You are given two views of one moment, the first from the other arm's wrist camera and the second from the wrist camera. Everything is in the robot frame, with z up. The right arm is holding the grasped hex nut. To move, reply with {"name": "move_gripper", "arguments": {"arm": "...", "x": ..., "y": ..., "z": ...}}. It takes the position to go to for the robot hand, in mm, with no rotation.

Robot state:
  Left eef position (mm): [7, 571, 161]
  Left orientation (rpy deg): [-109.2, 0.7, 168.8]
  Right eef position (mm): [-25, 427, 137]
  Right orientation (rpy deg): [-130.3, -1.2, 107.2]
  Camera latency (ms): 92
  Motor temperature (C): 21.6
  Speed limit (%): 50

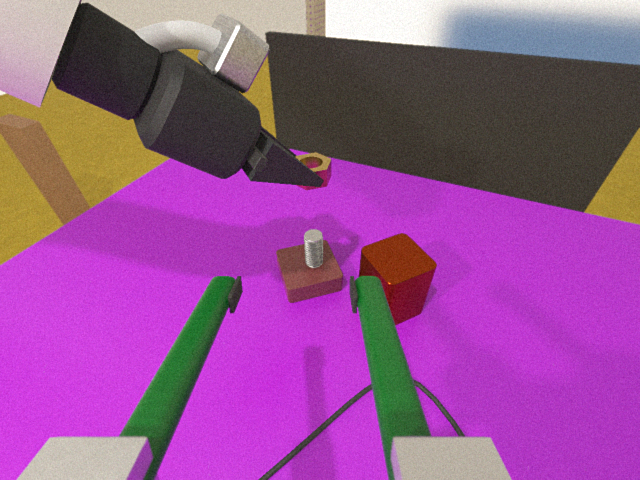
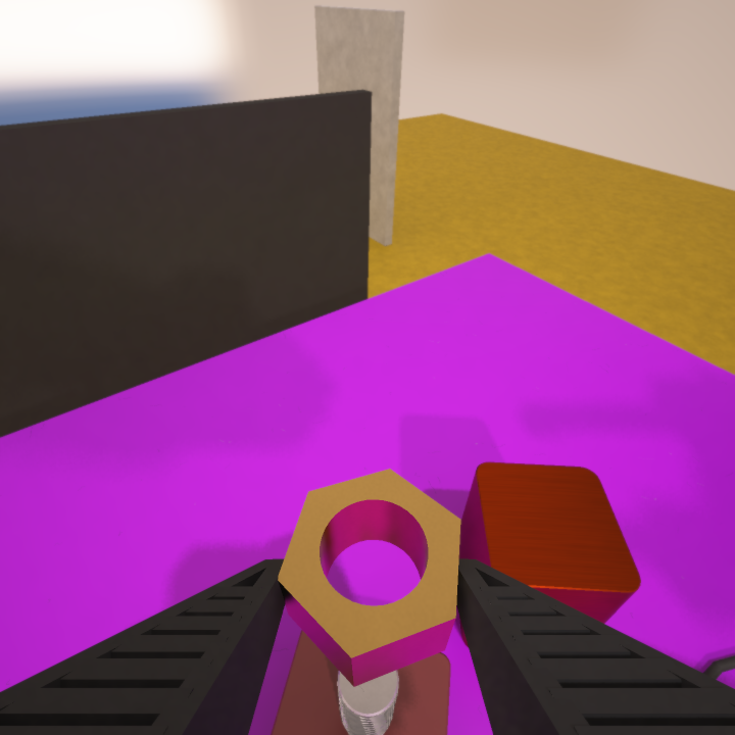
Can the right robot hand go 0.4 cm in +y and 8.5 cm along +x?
{"name": "move_gripper", "arguments": {"arm": "right", "x": 60, "y": 431, "z": 137}}
